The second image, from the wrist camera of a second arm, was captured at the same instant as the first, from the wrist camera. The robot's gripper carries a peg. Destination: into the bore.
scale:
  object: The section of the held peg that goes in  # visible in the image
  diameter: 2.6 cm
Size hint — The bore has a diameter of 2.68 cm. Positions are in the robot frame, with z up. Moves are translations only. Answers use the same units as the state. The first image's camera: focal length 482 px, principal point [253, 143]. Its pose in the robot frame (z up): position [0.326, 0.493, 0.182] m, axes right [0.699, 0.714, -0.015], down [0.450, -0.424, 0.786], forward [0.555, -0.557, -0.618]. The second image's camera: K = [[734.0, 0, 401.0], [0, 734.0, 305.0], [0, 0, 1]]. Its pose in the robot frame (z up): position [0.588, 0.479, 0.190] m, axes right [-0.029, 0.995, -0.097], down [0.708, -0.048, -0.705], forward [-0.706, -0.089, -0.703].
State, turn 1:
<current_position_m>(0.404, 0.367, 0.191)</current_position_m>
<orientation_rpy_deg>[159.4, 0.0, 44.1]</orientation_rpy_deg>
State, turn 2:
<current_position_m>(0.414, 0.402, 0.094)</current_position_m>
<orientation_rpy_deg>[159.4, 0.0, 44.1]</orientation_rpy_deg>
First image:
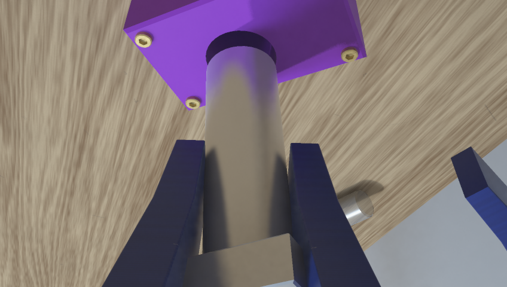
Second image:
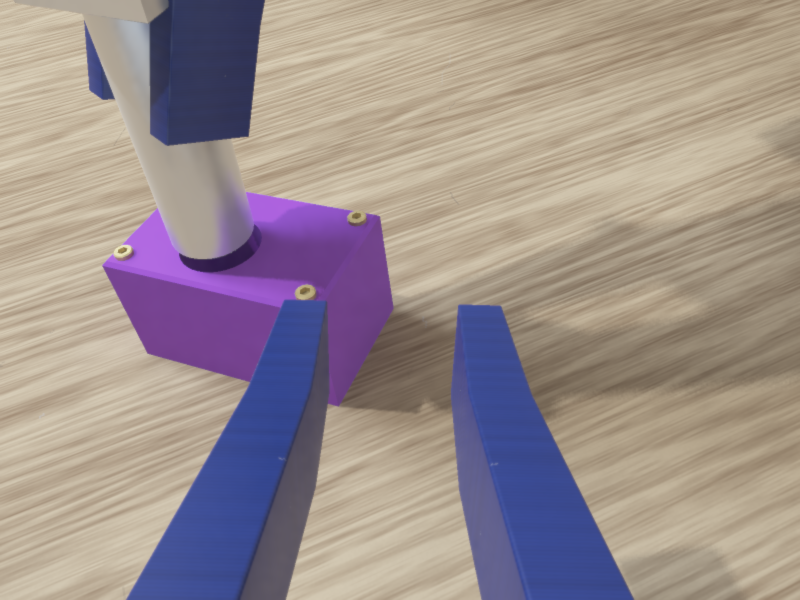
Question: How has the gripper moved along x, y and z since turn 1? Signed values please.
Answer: (0.010, 0.035, -0.097)
